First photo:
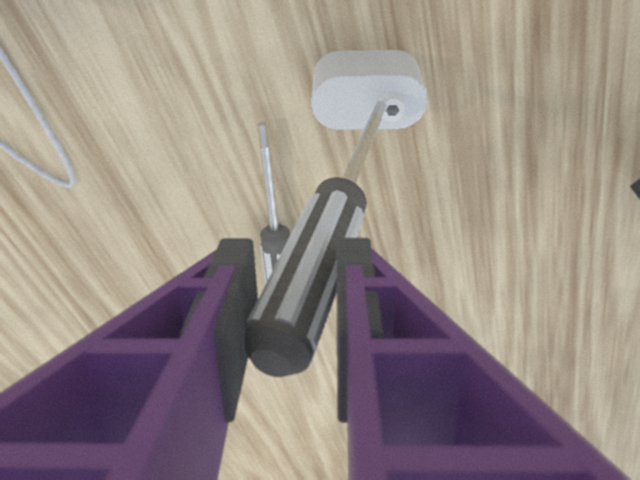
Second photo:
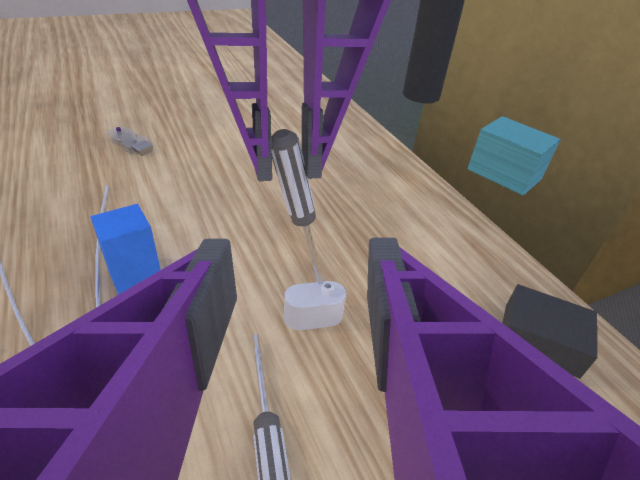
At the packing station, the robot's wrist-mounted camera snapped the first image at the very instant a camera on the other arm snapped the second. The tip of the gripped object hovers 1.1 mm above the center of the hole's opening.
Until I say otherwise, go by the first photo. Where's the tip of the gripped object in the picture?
[381, 105]

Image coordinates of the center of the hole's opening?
[392, 110]

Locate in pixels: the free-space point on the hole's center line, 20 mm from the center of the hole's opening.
[397, 139]

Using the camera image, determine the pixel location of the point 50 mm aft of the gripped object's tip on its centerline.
[346, 185]

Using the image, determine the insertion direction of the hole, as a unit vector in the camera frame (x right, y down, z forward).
[0.02, -0.65, 0.76]

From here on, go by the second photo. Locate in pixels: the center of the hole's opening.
[327, 285]

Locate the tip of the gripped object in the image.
[320, 282]

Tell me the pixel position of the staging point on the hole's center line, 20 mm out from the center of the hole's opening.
[330, 264]

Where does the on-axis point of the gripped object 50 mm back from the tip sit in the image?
[306, 227]

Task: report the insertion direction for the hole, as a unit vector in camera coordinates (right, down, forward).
[-0.07, 0.75, 0.66]

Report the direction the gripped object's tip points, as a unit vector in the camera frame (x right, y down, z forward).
[0.17, 0.71, 0.68]

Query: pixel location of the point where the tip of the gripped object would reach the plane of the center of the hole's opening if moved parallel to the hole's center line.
[320, 283]

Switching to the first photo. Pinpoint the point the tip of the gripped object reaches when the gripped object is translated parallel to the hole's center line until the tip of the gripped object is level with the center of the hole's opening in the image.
[380, 104]

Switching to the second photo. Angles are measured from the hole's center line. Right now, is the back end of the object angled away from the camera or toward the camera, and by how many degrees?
Toward the camera, 4.1 degrees

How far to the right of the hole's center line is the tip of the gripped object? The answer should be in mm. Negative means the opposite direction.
-4.7

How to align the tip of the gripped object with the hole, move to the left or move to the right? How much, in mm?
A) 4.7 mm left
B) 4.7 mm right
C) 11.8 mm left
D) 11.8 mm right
B

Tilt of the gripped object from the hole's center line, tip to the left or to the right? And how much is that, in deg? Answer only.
right, 13.9°

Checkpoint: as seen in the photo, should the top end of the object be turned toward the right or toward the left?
right

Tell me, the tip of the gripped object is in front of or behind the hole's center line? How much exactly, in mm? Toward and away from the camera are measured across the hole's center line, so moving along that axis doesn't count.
behind, 1.2 mm

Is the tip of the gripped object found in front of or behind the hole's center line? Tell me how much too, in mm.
behind, 1.2 mm

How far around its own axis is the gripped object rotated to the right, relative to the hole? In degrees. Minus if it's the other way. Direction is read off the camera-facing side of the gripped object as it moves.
+9.7

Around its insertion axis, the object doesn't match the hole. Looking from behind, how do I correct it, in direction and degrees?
Clockwise by 9.7°

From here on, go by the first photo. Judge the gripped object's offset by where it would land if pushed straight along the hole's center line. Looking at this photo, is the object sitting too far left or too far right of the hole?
It's sitting too far left.

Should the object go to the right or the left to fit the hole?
It should go to the right.
